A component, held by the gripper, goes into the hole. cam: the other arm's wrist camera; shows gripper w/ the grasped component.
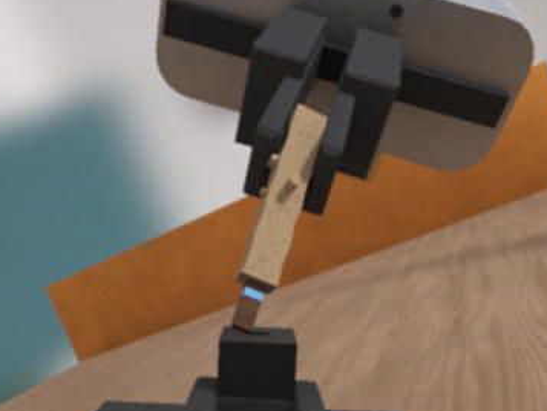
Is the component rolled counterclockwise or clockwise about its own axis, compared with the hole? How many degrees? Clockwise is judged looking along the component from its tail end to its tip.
Unclear from this view: probably between 0 degrees and 37 degrees counterclockwise. I'd look again from closer, or from another side.
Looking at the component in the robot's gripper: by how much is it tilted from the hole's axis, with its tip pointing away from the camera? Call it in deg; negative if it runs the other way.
-32
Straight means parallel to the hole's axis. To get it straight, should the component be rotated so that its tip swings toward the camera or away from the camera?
Away from the camera
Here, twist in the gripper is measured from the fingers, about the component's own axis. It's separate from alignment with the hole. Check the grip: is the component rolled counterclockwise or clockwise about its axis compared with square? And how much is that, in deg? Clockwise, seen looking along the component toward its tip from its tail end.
Can't tell exactly from this view: probably between 0 degrees and 36 degrees counterclockwise. I'd look again from closer, or from another side.
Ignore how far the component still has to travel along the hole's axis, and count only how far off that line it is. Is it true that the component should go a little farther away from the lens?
Yes
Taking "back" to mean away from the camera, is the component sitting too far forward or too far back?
too far forward
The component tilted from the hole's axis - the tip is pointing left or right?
left
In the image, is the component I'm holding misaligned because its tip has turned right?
No
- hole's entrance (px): (258, 333)
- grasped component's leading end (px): (241, 329)
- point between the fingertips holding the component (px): (289, 174)
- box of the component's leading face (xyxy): [230, 324, 252, 334]
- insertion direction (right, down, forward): [-0.04, 0.99, 0.17]
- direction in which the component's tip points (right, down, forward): [-0.28, 0.89, -0.36]
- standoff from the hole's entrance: 0.002 m
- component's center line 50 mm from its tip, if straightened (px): (248, 93)
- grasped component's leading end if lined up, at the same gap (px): (258, 326)
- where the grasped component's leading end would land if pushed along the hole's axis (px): (240, 335)
